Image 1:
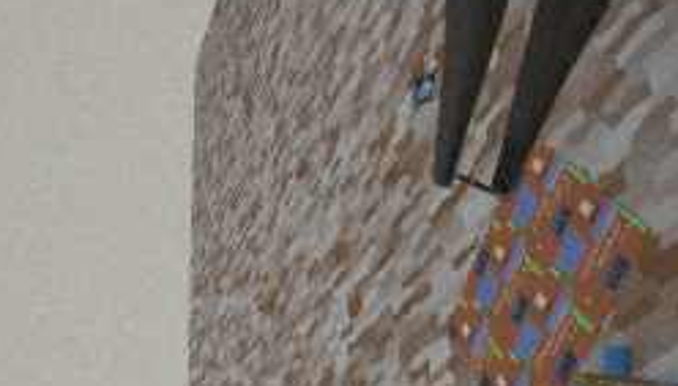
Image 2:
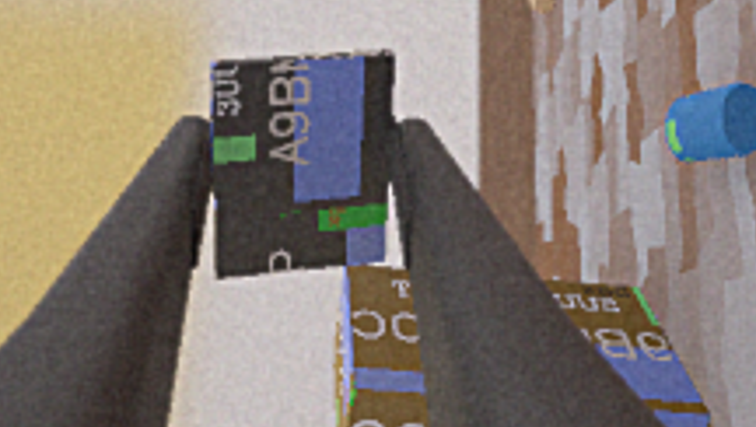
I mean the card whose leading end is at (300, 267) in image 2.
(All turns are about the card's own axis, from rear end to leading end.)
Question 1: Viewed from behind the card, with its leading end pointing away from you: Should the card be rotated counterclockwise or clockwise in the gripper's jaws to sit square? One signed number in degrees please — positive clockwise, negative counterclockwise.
11
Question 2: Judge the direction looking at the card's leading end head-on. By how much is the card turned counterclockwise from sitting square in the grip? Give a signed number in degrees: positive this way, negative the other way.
-11
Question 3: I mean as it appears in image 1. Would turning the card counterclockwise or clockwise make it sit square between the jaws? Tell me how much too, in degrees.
counterclockwise, 11°
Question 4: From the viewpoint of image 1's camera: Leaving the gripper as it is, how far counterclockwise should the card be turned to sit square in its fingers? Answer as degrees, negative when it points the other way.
11
